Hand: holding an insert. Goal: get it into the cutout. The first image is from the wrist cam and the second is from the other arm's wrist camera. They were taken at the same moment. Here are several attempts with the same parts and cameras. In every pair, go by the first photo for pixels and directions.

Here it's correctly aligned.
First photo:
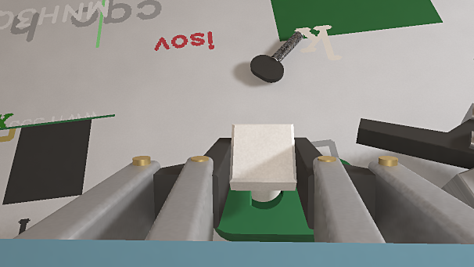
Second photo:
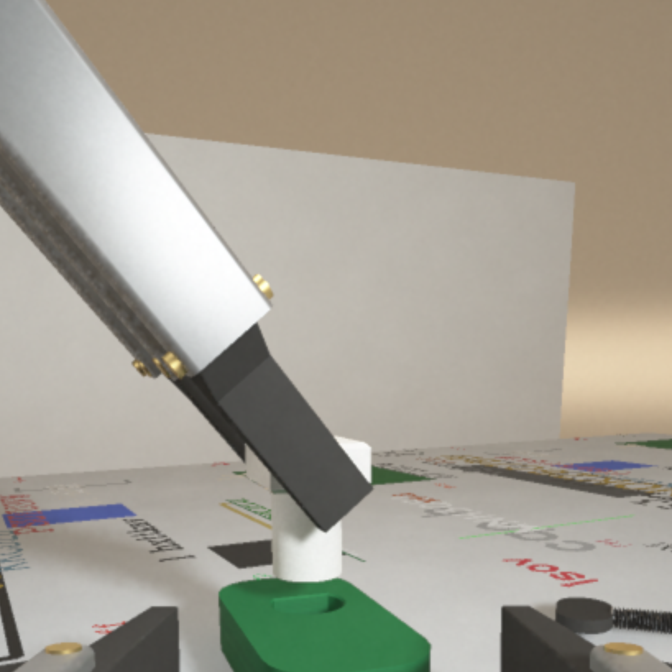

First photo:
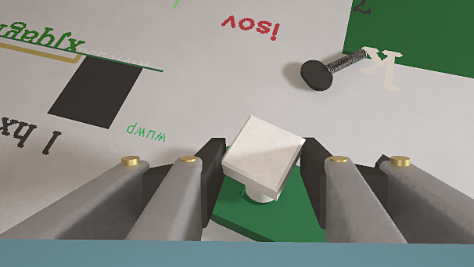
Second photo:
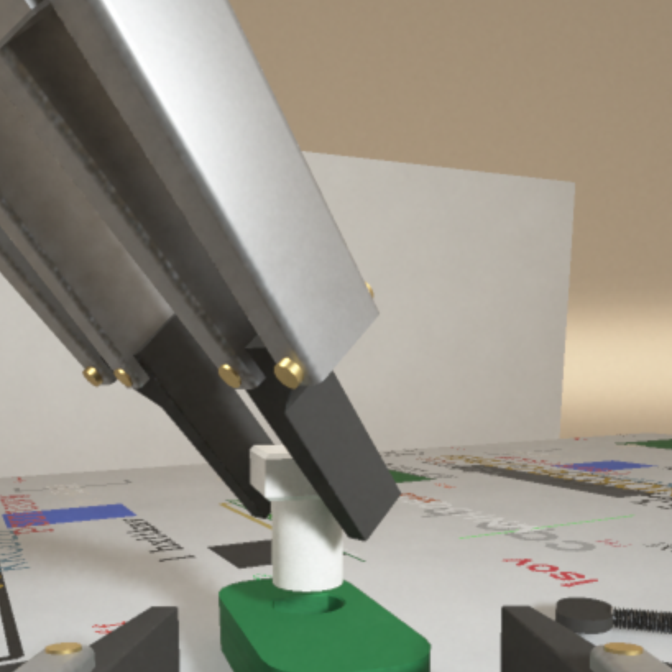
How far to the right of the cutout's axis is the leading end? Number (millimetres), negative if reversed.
2
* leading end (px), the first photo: (263, 183)
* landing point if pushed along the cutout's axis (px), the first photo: (263, 189)
